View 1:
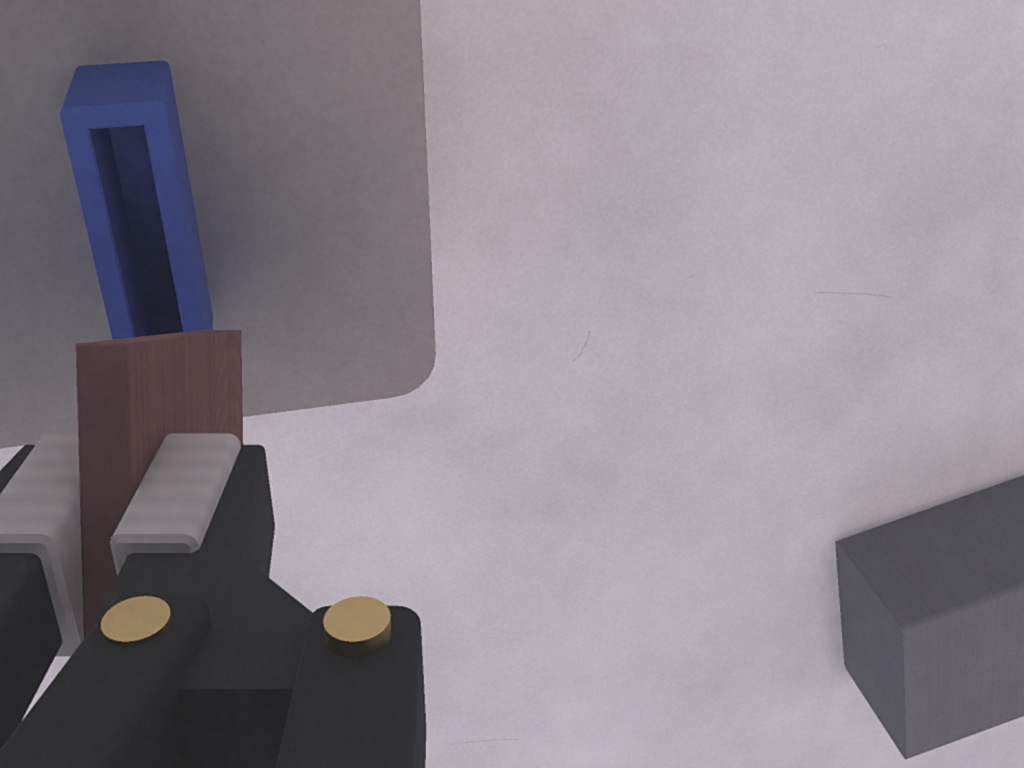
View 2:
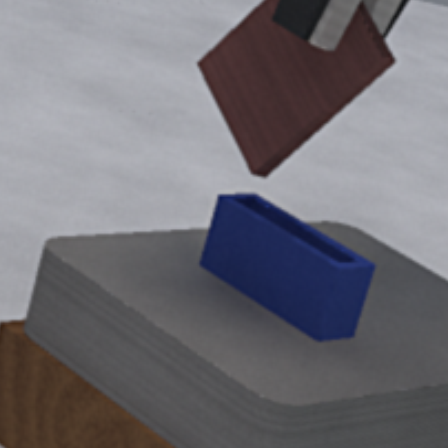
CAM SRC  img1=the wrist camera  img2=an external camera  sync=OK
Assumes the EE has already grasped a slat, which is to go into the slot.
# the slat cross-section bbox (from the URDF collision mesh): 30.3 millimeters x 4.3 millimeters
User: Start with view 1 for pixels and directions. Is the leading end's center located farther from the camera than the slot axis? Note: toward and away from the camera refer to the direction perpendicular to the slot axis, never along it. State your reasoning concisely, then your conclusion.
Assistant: View 1: leading end at (225, 457), slot at (142, 255)
View 2: leading end at (229, 120), slot at (295, 229)
Let g be the gap along the axis, d the offset away from view 1's camera, and s the offset to the right in view 1
s ≈ 10.4 mm
In view 1 it looks 22.3 mm out along the axis: 0.44 g + 0.9 d - 0.08 s = 22.3
In view 2 it looks 17.8 mm out along the axis: 0.95 g + 0.24 d - 0.19 s = 17.8
Solving: g = 16.3 mm, d = 17.7 mm
So: Yes
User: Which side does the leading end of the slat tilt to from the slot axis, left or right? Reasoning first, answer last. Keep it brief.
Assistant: Leading end at (225, 457)
30 mm back along its center line: (137, 507)
If it were straight, that would be at (229, 642)
The difference has a component of 97.2 px left
At about 11.21 px/mm, that's 97.2 / 11.21 = 8.7 mm
Its rear end leans asin(8.7 / 30) = 17° that way, so its leading end points right
So: Right
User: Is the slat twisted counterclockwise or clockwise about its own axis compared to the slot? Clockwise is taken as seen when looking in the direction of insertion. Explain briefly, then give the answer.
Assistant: Across its leading end, its midline runs from (223, 329) to (228, 582)
Matched to the slot, that would run from (215, 330) to (235, 582)
So it's rolled about 3° clockwise
So: Clockwise
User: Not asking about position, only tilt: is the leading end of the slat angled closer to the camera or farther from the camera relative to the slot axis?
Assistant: Farther
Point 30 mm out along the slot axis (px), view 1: (126, 389)
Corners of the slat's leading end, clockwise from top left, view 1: (205, 329), (241, 329), (246, 582), (210, 582)
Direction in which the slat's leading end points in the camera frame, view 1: [0.00, -0.07, 1.00]
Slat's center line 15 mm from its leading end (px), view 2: (279, 74)
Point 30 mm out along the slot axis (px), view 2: (335, 92)
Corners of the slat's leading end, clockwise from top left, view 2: (195, 63), (209, 68), (264, 179), (251, 175)
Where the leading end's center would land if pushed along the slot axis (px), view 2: (209, 193)
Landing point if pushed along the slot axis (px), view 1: (224, 384)
